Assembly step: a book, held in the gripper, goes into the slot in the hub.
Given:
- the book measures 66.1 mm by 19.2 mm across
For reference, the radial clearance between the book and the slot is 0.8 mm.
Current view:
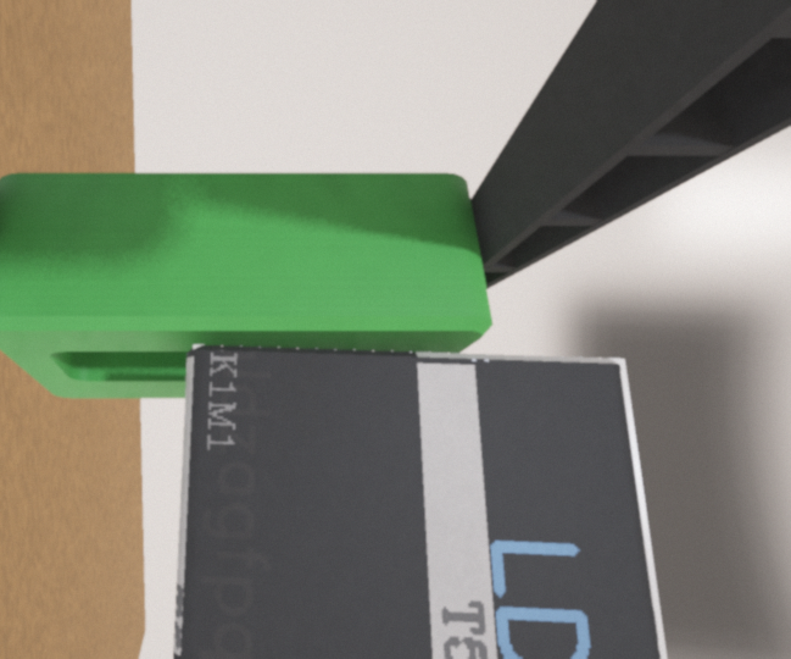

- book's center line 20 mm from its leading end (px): [391, 485]
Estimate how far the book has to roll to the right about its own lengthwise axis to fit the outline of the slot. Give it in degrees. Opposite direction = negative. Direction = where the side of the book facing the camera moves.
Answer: 1
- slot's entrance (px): [238, 367]
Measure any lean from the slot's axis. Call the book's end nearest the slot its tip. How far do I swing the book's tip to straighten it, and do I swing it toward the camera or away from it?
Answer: 5°, away from the camera
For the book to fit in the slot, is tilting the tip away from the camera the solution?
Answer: Yes
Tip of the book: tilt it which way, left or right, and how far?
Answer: 3° to the left
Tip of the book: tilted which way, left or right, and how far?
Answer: 3° to the right
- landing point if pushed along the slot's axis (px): [384, 348]
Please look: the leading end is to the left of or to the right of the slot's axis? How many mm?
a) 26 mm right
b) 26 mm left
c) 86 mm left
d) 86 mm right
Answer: a
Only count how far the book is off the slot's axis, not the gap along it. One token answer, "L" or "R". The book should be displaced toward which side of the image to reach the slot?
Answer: L
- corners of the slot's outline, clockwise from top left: [44, 351], [438, 351], [398, 381], [72, 381]
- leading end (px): [386, 361]
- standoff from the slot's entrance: 2 mm
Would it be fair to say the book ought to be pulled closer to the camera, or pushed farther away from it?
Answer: pushed
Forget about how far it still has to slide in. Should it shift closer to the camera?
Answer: No
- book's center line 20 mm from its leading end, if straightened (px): [400, 485]
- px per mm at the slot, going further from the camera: 1.5
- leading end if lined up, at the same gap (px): [238, 379]
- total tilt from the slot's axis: 6°
